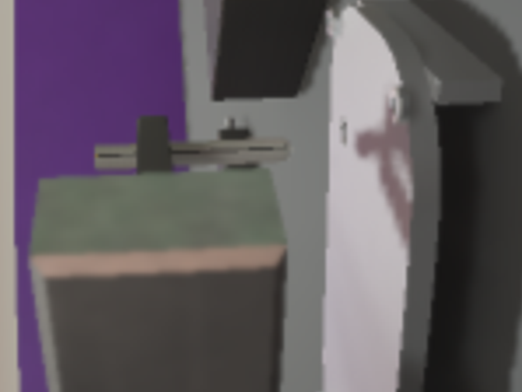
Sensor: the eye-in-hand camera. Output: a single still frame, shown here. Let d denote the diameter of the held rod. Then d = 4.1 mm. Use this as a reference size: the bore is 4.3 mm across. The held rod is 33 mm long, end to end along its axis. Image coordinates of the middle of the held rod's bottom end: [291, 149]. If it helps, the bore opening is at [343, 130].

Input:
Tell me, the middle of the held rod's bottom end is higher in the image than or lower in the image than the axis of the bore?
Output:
lower

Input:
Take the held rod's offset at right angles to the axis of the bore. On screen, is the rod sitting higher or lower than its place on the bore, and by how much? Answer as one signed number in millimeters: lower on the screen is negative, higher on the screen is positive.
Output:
-3 mm

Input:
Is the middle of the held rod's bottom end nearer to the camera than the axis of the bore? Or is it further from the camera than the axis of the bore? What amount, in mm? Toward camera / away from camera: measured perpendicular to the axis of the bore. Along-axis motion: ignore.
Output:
Hard to tell from this view: probably between 6 mm nearer and 7 mm further. I'd look again from closer, or from another side.
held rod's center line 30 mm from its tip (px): [110, 157]

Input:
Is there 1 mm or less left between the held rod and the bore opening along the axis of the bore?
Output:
no
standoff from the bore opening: 9 mm
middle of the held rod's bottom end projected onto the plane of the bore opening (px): [345, 146]
